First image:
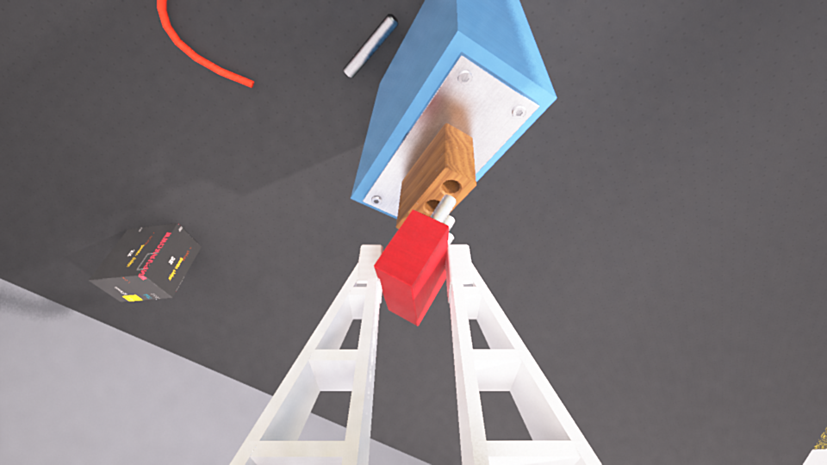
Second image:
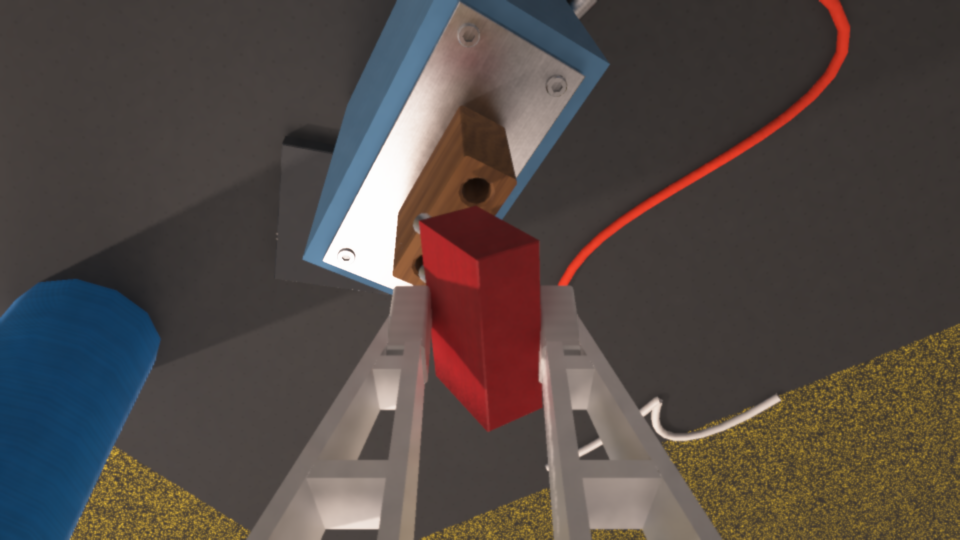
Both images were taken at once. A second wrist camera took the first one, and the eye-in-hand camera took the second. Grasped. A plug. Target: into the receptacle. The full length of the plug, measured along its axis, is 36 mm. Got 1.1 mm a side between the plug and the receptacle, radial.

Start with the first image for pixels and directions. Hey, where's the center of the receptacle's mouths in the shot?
(433, 207)

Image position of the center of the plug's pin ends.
(449, 218)

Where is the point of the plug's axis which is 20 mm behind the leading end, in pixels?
(422, 261)

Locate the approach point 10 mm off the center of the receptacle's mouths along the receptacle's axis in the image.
(432, 225)

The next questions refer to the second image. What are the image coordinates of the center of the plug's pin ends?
(428, 271)

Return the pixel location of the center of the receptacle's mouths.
(451, 230)

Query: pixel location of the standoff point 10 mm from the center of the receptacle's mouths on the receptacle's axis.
(452, 254)

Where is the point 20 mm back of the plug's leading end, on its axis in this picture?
(470, 306)

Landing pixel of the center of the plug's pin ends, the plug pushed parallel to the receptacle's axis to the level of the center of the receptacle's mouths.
(428, 246)

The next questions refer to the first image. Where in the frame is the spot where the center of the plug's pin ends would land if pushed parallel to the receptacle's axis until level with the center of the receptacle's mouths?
(448, 199)

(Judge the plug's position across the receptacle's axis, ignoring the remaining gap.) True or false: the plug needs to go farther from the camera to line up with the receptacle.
True

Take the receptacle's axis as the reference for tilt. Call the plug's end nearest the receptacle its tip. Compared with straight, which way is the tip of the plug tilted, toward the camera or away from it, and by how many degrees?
Toward the camera, 11°

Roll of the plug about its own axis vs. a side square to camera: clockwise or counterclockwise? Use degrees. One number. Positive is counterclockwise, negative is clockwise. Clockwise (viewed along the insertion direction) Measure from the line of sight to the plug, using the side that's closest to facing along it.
+16

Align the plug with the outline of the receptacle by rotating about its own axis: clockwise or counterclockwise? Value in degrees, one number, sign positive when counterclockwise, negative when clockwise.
-31

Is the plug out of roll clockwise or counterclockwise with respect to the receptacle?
counterclockwise

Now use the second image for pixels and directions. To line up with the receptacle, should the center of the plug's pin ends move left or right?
right

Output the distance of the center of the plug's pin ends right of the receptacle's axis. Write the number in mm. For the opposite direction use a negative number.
-6

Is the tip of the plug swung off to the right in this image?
No.

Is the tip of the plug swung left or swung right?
It's swung left.
